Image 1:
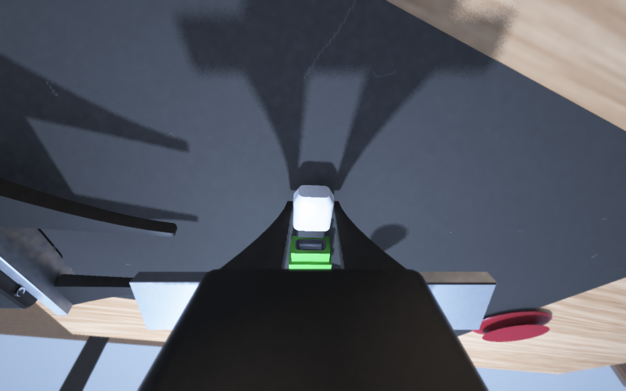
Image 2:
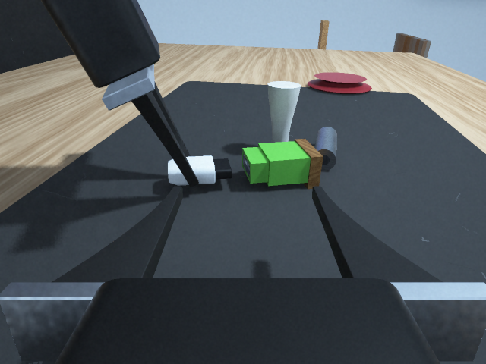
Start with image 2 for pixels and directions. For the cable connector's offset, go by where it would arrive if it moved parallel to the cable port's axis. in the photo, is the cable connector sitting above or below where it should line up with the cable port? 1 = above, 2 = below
2
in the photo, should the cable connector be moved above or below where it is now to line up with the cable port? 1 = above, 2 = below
1
